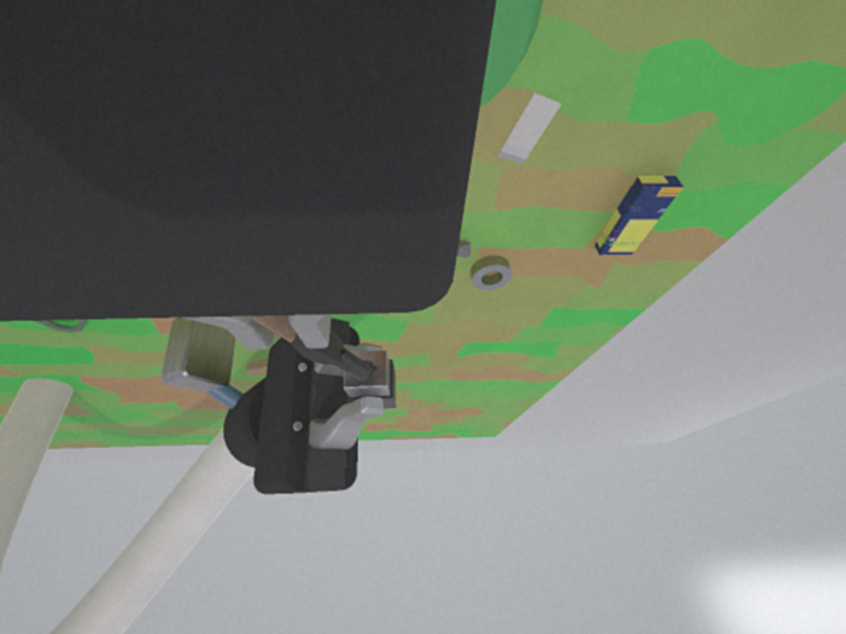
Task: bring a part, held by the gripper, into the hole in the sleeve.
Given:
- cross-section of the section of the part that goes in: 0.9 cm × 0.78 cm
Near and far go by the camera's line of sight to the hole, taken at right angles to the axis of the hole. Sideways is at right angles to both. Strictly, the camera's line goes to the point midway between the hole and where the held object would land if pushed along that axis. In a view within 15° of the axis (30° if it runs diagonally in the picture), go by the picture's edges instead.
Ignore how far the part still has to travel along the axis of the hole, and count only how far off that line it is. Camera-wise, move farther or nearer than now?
Farther
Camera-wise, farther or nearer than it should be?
Nearer
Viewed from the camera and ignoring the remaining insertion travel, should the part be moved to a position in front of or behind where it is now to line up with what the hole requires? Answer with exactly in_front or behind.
behind
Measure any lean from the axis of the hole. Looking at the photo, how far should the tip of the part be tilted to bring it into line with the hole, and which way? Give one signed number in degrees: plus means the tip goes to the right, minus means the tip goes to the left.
-19°
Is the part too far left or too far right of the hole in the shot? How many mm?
Left, 1.5 mm
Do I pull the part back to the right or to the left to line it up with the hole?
right
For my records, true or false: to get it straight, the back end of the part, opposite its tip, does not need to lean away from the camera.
True
